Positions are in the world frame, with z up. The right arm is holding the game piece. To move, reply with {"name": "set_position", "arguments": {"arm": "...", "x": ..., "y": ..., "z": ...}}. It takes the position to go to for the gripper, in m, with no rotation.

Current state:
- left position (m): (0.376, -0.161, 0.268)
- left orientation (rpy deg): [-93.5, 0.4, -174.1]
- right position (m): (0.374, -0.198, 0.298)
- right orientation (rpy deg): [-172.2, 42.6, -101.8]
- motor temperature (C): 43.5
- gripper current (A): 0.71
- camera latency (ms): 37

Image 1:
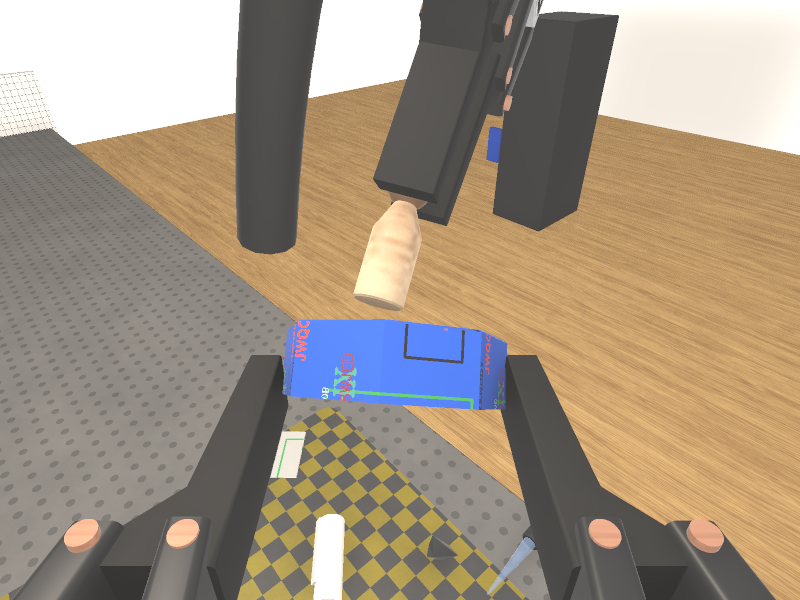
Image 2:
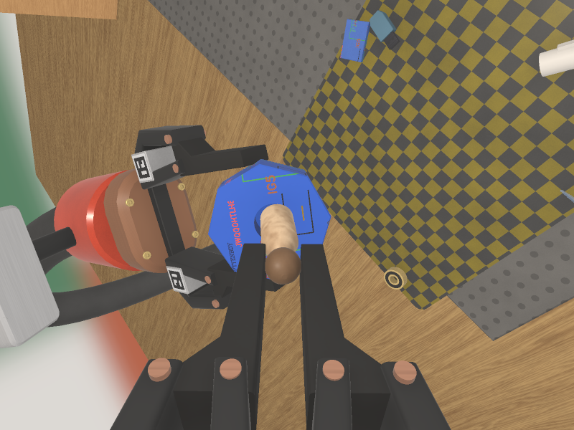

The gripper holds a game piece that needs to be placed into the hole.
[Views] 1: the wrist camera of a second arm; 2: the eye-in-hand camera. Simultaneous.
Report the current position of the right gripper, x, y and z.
(0.374, -0.198, 0.298)
